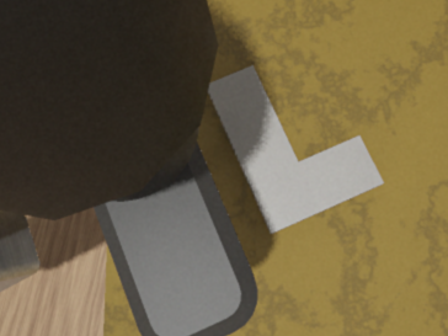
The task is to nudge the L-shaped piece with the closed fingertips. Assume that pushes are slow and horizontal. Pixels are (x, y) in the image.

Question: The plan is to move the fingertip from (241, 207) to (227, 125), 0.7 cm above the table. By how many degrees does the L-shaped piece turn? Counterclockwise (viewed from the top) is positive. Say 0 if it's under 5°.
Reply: -6
